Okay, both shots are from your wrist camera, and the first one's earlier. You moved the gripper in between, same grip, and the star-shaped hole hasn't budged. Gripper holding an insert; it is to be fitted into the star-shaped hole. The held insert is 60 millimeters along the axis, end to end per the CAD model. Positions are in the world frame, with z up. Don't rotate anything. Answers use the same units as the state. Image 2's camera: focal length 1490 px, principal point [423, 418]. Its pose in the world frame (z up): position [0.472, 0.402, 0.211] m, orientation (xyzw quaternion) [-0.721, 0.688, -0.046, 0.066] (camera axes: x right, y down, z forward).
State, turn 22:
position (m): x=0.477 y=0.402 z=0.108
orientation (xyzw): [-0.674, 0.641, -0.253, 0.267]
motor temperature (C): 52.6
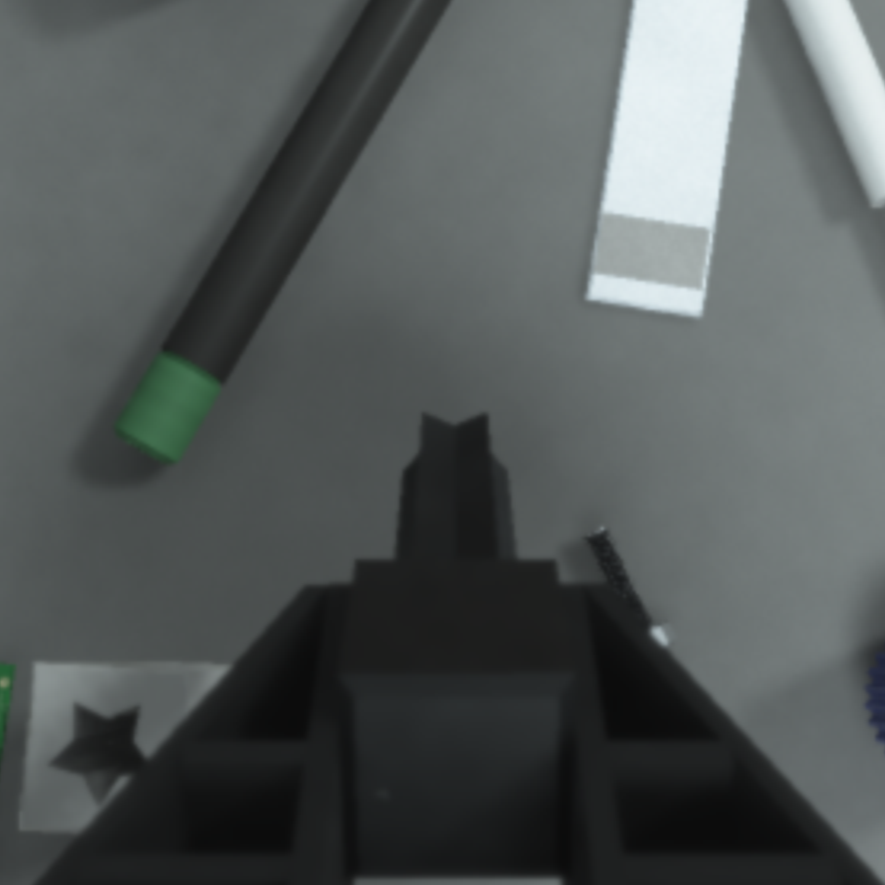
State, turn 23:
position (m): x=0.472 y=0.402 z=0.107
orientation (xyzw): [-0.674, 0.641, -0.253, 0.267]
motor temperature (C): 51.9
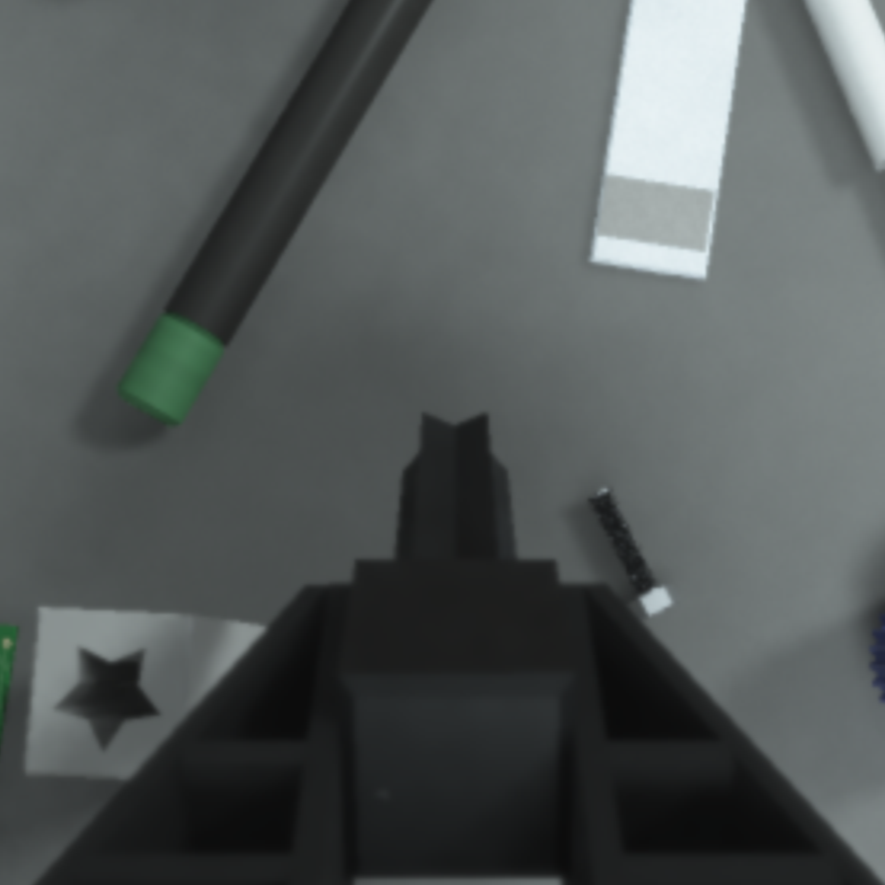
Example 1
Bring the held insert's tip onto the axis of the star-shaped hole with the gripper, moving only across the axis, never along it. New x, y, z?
x=0.448 y=0.434 z=0.107
